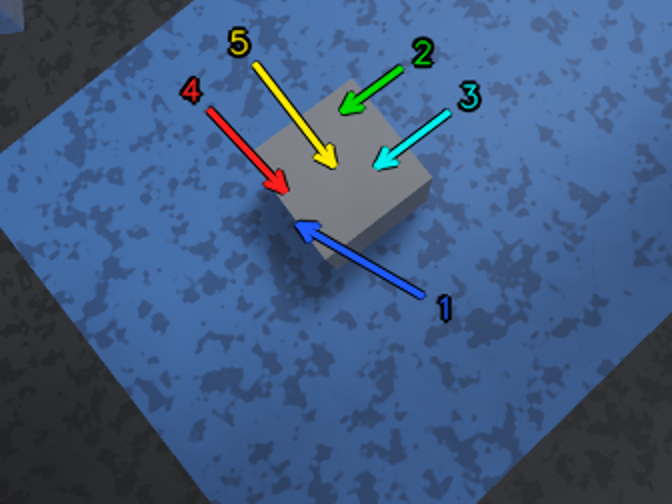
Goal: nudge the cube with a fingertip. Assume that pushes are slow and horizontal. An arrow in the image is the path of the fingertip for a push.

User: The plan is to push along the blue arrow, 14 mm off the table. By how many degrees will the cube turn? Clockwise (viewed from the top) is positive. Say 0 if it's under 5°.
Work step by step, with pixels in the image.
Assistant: The push goes from [421, 295] to [299, 224].
In the image, it goes mostly left.
The center of mass is at [344, 179]. Projected to the push's height, it's at [346, 185].
The push's line passes below the center of mass.
Pushing left, below the center of mass, turns it clockwise.
Answer: 46
